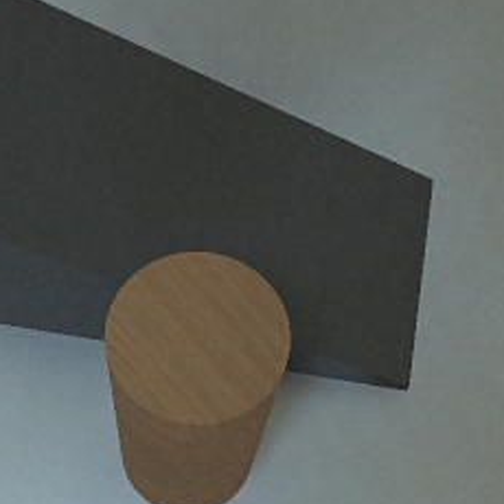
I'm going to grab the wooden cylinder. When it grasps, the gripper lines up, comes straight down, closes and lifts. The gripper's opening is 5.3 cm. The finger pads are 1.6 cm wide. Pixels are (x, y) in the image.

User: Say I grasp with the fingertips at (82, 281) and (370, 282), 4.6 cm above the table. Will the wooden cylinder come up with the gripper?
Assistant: No
